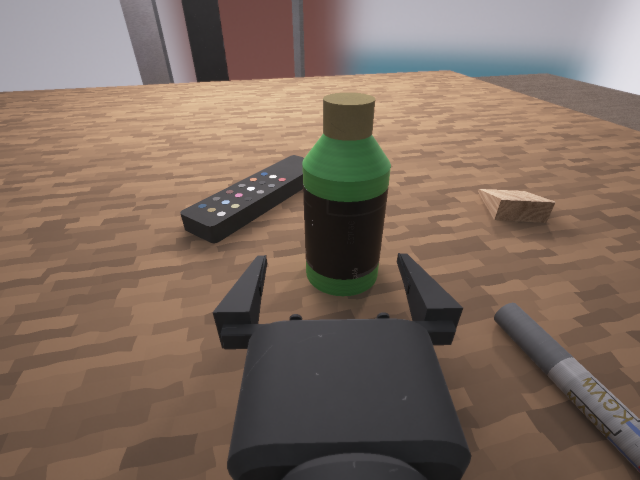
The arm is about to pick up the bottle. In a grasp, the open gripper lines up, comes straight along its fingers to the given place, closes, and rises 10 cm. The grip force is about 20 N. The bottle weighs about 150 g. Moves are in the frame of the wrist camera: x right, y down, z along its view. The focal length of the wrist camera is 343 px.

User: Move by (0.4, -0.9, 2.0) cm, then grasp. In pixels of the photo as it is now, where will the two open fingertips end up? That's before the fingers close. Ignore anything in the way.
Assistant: (278, 242) and (395, 241)

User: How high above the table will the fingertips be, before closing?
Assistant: 4.7 cm

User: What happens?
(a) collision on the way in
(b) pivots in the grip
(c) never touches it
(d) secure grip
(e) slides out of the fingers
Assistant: c

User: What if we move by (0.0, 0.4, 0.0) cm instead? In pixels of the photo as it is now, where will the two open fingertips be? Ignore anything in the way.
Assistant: (266, 266) and (397, 264)

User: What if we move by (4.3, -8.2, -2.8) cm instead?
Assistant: (351, 83) and (504, 82)
